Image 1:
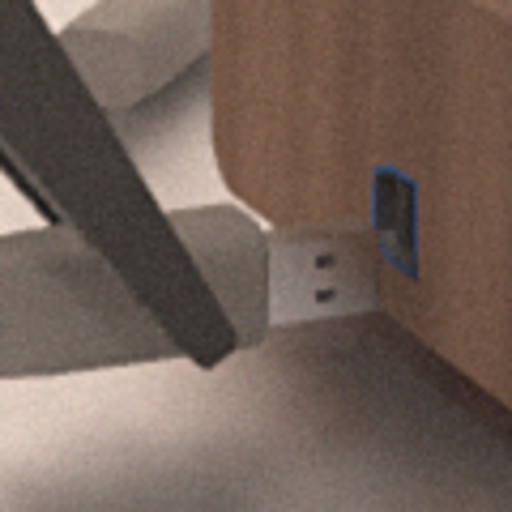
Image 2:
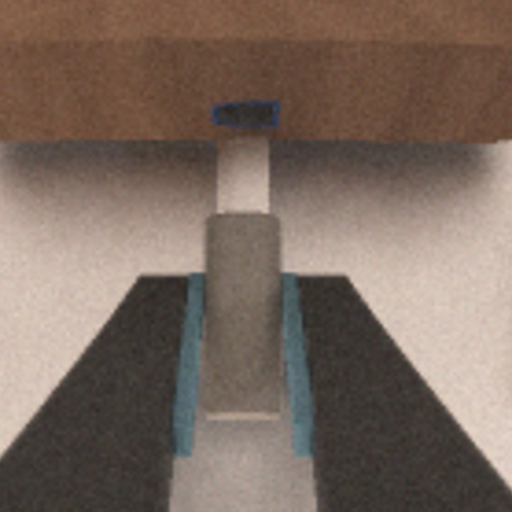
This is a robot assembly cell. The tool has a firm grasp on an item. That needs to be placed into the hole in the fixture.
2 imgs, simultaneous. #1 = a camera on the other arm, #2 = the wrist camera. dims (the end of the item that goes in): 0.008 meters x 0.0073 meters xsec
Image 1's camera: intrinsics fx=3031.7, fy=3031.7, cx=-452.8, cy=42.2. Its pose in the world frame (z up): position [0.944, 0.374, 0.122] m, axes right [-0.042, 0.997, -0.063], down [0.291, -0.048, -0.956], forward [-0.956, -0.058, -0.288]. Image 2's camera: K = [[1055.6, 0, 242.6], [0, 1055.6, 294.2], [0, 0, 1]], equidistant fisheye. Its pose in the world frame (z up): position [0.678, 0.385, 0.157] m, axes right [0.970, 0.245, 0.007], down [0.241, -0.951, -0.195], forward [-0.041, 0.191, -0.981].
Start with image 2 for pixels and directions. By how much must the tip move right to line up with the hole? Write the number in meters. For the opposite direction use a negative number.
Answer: 0.0003
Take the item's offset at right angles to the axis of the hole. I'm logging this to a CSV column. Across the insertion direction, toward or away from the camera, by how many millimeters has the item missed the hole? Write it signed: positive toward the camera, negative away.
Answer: -3.9
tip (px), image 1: [363, 258]
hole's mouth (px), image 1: [394, 216]
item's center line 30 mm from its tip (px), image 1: [69, 298]
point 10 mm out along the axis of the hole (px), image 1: [298, 229]
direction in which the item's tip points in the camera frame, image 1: [0.98, -0.12, 0.18]
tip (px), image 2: [243, 144]
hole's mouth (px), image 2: [245, 114]
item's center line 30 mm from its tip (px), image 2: [243, 350]
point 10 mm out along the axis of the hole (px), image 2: [245, 181]
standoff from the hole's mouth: 0.0031 m
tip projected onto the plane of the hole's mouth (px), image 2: [243, 124]
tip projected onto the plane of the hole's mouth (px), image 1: [393, 253]
